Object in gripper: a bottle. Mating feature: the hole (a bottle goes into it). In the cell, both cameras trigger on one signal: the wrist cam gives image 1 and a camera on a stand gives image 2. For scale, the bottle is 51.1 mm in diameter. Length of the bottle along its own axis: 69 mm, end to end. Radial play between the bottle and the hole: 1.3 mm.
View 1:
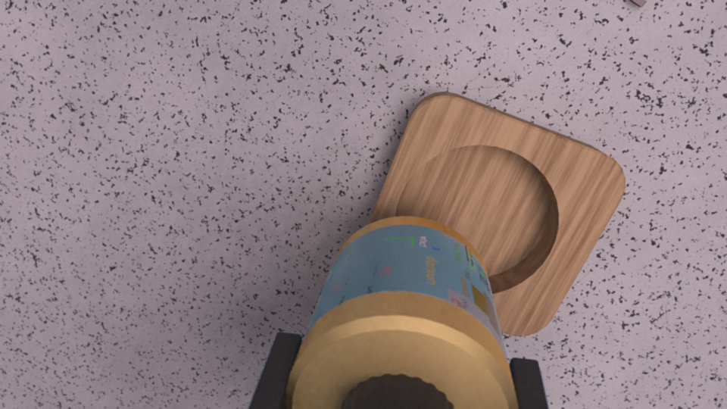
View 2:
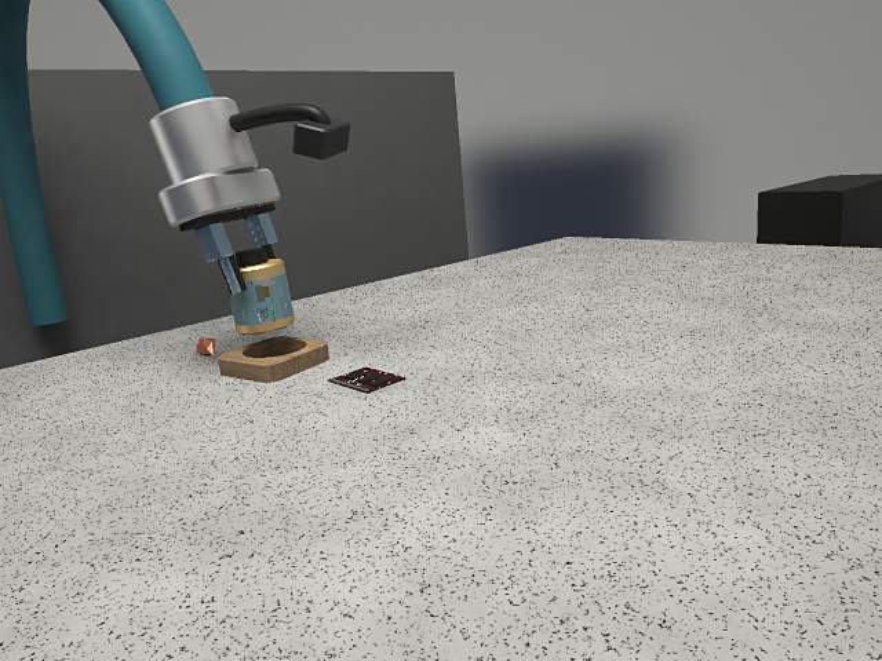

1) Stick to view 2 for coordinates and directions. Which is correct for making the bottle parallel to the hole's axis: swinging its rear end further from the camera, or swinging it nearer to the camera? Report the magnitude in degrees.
Nearer, 1 degree
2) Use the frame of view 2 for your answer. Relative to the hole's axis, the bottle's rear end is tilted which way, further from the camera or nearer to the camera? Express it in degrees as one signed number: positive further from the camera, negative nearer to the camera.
1
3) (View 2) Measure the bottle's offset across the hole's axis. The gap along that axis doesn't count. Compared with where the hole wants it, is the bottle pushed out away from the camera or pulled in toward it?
Pushed out
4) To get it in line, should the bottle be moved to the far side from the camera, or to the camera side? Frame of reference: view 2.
To the camera side, 27.5 mm.
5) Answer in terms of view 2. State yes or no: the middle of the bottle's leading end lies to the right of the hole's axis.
No
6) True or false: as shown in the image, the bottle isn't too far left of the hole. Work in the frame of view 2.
False
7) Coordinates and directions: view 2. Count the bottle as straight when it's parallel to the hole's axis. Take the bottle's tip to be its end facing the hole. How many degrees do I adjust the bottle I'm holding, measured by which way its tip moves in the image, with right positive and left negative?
-3°
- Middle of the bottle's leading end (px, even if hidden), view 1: [407, 286]
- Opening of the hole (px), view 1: [475, 224]
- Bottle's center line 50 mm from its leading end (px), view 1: [399, 397]
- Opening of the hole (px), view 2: [274, 348]
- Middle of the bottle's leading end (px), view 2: [266, 327]
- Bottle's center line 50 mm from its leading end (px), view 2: [254, 271]
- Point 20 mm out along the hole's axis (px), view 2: [271, 325]
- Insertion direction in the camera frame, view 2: [0.09, 0.96, 0.25]
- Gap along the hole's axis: 13.1 mm
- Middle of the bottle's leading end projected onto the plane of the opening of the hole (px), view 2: [268, 341]
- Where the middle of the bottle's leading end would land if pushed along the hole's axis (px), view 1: [409, 268]
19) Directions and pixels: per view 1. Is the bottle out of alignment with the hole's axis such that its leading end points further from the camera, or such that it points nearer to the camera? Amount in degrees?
Nearer, 3 degrees
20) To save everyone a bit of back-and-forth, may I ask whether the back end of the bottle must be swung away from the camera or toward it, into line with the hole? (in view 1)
Toward
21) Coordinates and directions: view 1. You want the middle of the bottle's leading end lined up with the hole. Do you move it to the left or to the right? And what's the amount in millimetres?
Right, 23.3 mm
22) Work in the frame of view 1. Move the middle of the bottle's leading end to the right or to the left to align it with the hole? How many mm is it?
Right, 23.3 mm
